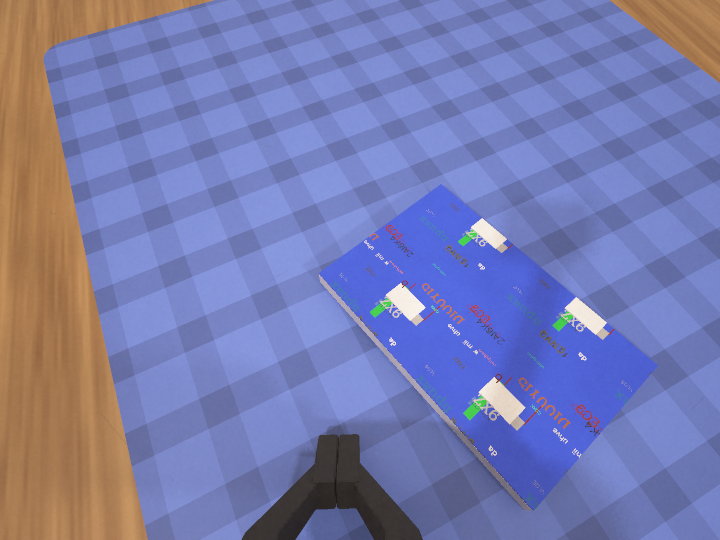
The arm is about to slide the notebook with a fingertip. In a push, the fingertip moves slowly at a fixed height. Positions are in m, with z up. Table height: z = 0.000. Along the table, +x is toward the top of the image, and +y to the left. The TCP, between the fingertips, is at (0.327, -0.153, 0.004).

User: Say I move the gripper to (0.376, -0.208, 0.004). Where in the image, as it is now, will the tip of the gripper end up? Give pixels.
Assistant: (452, 339)

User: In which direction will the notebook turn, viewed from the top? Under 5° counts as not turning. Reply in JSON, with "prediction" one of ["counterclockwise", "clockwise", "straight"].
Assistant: {"prediction": "straight"}
